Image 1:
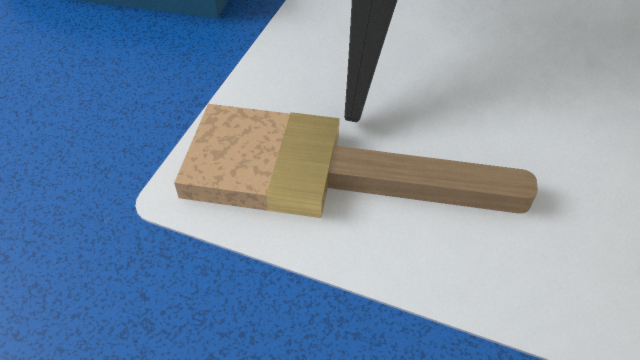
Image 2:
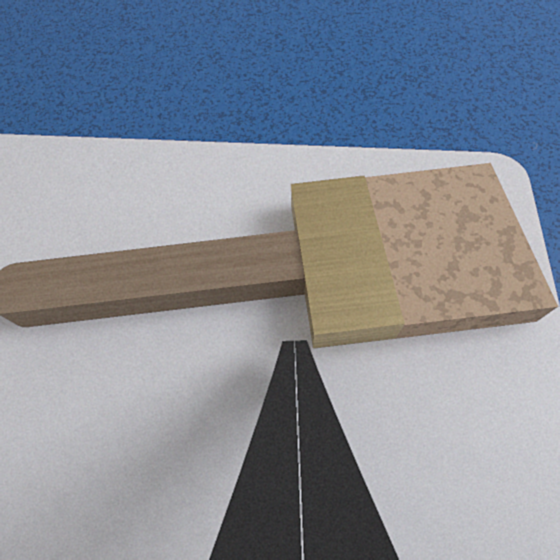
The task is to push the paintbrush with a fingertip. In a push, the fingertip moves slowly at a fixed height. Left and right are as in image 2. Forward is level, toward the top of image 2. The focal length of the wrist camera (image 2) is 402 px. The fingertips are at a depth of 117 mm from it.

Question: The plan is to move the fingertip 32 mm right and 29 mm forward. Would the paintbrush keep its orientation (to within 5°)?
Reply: No
